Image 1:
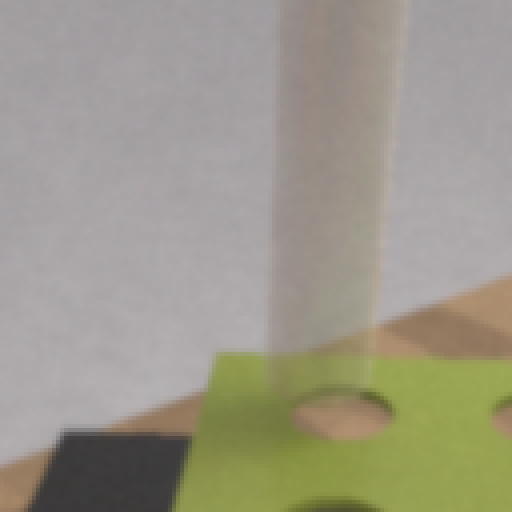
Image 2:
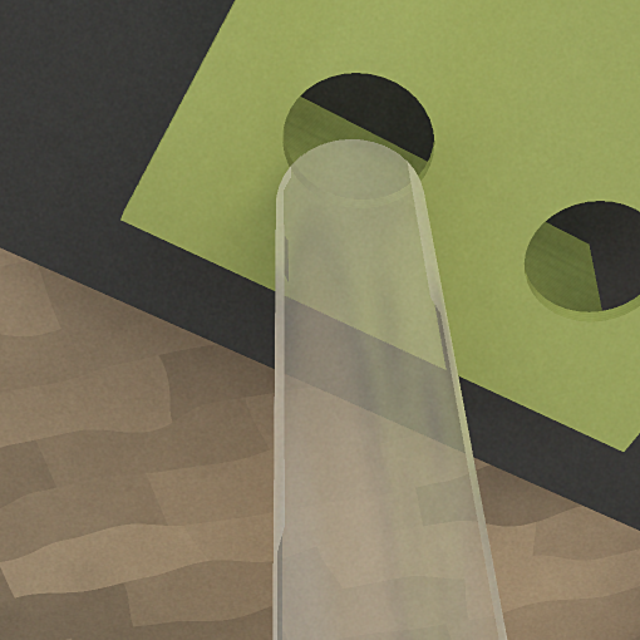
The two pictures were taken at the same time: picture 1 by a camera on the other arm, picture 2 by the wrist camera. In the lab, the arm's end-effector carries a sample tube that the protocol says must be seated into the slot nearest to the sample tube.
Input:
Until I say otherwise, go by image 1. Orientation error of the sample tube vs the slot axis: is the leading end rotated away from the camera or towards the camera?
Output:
Away
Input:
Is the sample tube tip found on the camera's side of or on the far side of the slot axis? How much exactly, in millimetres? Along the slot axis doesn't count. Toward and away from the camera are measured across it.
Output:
1.4 mm to the camera's side
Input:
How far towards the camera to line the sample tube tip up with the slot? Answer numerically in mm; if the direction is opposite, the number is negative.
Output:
-1.4
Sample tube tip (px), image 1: [317, 380]
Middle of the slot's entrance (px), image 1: [341, 412]
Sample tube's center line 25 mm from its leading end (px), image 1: [326, 251]
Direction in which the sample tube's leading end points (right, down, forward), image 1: [-0.05, 0.83, 0.55]
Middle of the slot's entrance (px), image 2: [358, 142]
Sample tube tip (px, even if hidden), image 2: [350, 202]
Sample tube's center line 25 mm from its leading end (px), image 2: [360, 316]
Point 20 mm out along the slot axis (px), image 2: [351, 224]
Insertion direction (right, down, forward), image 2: [-0.03, -0.54, 0.84]
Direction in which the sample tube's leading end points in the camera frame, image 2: [-0.12, -0.53, 0.84]
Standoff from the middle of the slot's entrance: 7.0 mm
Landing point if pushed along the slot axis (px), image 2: [353, 174]
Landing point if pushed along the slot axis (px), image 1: [316, 415]
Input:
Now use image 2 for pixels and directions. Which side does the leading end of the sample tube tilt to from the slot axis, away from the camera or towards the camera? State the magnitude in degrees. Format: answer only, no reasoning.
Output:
1° away
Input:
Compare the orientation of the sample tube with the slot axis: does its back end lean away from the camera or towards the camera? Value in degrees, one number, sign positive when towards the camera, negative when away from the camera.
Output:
+1
